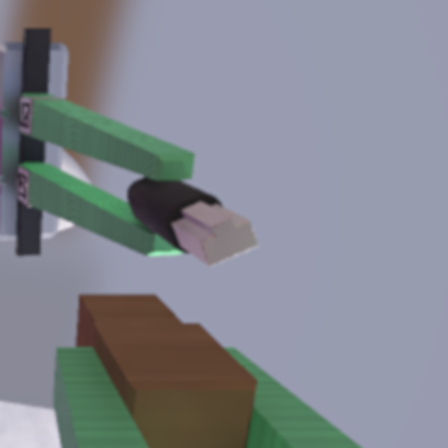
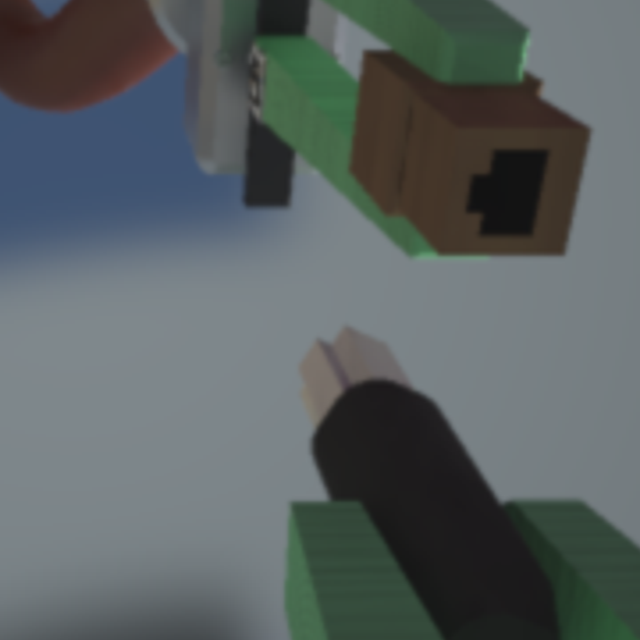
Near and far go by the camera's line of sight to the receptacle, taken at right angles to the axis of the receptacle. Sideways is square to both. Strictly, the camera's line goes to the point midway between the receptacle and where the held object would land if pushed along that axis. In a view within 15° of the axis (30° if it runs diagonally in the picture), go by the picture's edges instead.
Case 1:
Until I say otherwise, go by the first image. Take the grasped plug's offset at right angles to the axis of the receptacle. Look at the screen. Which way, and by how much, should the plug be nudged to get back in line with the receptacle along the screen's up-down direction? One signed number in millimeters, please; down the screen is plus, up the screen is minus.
+31.1 mm
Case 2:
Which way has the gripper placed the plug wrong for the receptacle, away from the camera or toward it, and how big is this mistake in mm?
Away from the camera, 4.8 mm.
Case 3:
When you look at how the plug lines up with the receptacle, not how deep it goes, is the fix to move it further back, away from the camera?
No
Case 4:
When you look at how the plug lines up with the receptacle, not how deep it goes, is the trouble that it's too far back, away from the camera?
Yes
